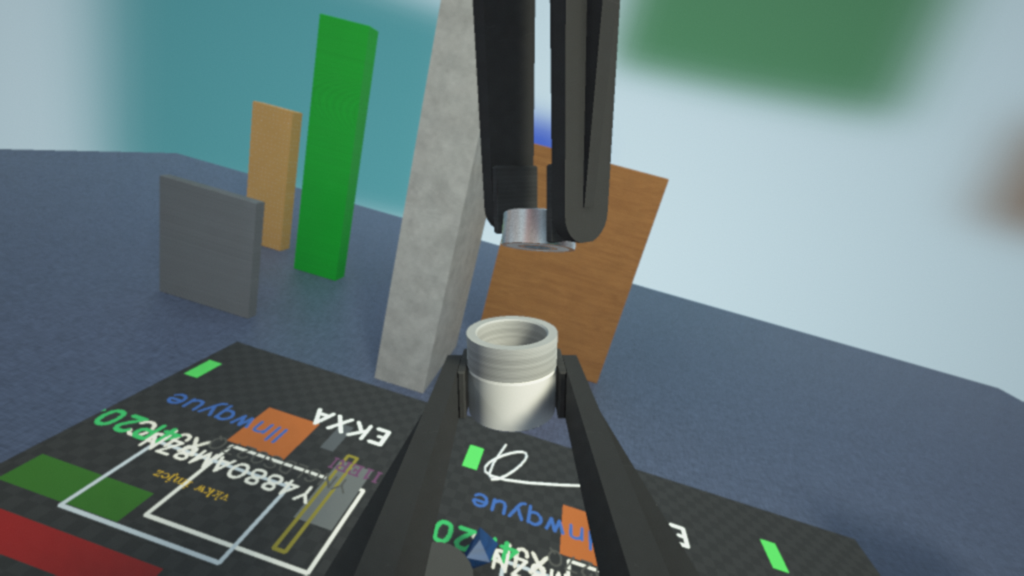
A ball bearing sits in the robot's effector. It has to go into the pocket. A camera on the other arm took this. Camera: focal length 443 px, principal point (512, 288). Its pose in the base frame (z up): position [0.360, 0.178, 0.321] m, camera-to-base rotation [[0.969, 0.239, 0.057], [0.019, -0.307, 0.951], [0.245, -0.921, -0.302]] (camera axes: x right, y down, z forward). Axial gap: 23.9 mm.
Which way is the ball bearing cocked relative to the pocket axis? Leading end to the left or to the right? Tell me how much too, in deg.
4° left
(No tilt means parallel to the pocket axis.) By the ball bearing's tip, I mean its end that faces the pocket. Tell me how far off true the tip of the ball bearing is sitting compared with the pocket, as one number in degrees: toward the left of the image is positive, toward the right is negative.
4°
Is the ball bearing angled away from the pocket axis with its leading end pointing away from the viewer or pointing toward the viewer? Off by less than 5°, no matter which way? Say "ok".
Toward
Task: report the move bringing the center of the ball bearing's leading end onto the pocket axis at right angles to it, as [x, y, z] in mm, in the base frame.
[-6.4, 2.8, -1.7]
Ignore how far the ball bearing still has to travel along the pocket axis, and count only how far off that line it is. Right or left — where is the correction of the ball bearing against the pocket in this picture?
Left
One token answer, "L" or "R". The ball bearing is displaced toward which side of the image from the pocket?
R
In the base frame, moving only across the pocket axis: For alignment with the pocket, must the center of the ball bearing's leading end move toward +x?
No
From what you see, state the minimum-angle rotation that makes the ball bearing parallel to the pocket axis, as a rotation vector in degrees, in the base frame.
[16, -5, 4]
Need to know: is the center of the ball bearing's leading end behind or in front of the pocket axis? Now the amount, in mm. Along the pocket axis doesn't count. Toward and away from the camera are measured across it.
2.7 mm in front
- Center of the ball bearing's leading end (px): (537, 247)
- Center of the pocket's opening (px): (511, 331)
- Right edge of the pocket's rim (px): (546, 331)
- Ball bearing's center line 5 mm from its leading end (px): (539, 228)
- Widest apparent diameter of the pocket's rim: 70 px
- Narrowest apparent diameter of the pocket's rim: 26 px
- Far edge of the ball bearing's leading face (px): (536, 251)
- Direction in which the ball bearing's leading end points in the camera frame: [-0.08, 1.00, -0.02]
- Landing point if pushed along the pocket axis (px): (536, 335)
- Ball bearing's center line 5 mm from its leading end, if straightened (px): (538, 227)
